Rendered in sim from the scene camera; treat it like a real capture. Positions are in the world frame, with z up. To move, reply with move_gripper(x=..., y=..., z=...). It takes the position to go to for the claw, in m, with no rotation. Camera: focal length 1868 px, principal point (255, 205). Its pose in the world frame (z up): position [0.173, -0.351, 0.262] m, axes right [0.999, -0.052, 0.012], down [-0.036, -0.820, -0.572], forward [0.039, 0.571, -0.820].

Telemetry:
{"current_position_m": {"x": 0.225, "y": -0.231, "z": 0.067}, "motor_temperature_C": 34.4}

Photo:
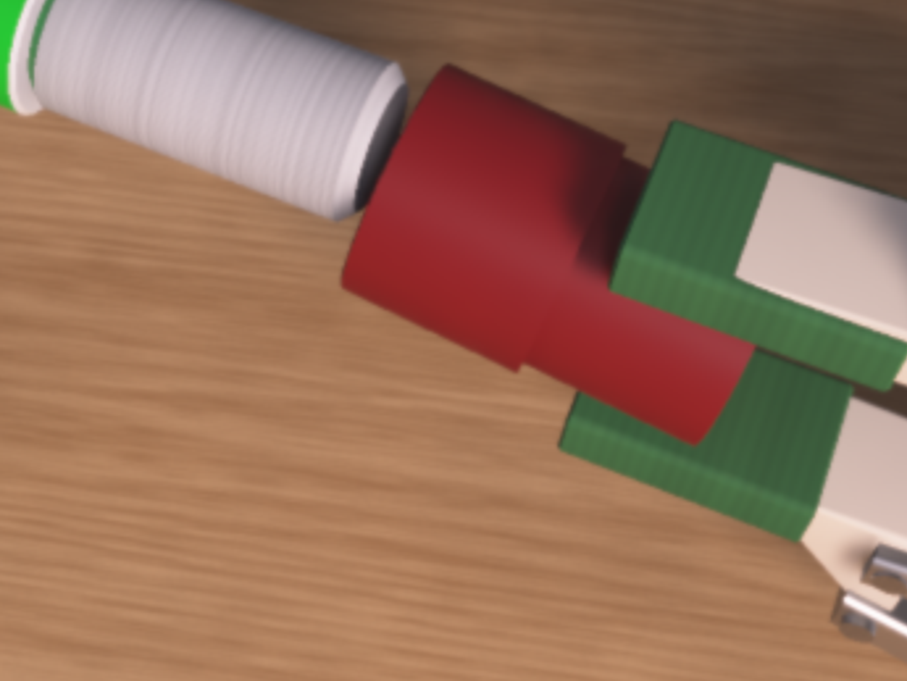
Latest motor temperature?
34.4 C
